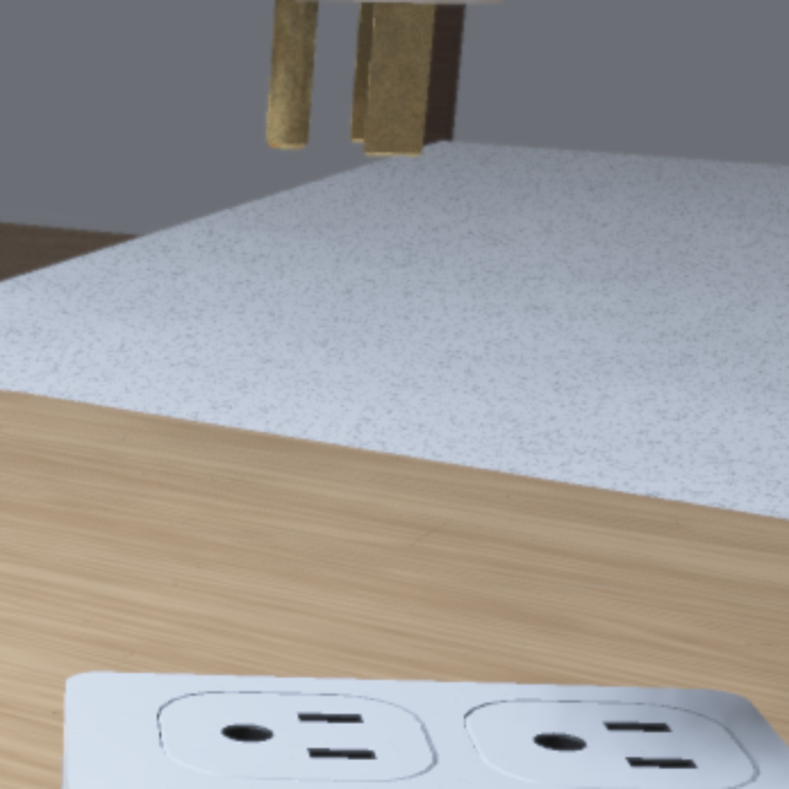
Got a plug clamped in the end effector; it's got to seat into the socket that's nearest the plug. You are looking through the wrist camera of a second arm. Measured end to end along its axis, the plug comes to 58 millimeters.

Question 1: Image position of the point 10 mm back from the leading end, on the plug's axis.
(345, 54)

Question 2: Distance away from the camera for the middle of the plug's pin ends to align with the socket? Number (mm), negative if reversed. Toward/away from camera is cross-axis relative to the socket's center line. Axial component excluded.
0

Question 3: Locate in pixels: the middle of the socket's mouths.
(294, 734)

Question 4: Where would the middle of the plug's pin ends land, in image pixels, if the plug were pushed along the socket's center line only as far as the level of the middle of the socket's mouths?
(293, 733)

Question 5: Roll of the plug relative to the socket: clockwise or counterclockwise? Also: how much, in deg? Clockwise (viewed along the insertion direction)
0 deg

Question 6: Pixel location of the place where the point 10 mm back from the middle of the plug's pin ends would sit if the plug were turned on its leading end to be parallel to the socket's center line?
(346, 54)

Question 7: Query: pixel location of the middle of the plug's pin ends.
(338, 147)

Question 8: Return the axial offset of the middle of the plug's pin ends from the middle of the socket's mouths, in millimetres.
71 mm
